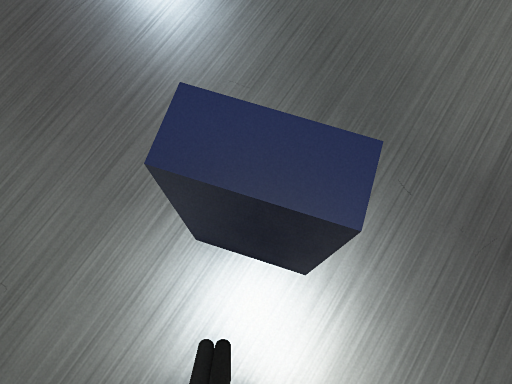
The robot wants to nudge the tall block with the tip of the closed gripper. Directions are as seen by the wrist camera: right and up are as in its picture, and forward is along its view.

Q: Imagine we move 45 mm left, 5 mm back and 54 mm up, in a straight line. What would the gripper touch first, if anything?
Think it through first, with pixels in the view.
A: Path of the gripper's tip: (214, 360) to (53, 175)
Height above the table: 13 mm to 33 mm
Nothing is in the way.
Answer: Nothing
